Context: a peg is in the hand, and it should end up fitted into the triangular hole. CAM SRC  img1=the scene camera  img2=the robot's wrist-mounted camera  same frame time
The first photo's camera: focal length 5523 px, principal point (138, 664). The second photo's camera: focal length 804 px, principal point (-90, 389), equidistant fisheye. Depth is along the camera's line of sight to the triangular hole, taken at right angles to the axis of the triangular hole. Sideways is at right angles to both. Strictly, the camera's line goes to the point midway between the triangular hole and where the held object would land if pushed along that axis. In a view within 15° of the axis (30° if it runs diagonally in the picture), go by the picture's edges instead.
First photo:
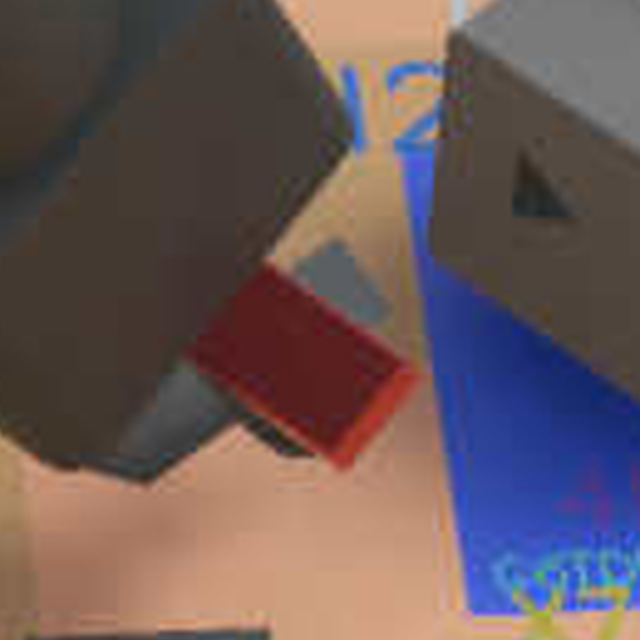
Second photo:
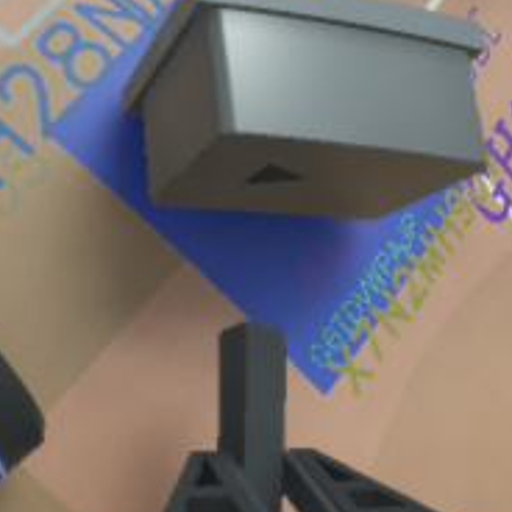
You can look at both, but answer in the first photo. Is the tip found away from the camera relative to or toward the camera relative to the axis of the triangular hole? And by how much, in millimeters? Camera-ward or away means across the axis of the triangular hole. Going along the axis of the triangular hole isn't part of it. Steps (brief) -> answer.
The first photo: tip at (356, 279), triangular hole at (536, 195)
The second photo: tip at (250, 325), triangular hole at (272, 175)
Let g be the gap along the axis, d the offset away from the first photo's camera, and s the offset downward in the first photo
s ≈ -5.7 mm
In the first photo it looks 23.5 mm out along the axis: 0.83 g + 0.56 d = 23.5
In the second photo it looks -5.7 mm across the axis (right is positive): -0.82 d + 0.57 s = -5.7
Solving: g = 26.3 mm, d = 3.0 mm
Answer: Away, 3.0 mm
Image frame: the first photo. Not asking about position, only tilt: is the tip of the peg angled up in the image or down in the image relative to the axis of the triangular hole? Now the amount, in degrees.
Down, 3 deg
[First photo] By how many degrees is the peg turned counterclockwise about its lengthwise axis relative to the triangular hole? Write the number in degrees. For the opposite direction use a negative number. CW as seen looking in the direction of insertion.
0
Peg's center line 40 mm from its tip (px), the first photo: (124, 443)
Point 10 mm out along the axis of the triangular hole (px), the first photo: (483, 237)
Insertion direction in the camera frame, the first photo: [0.68, -0.56, 0.47]
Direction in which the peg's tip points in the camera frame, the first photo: [0.71, -0.52, 0.47]
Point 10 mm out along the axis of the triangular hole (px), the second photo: (277, 231)
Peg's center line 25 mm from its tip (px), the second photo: (248, 477)
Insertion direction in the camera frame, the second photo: [0.00, -1.00, 0.05]
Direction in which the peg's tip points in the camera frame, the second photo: [0.04, -1.00, 0.07]
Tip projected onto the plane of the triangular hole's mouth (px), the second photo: (239, 173)
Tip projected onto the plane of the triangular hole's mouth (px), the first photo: (497, 168)
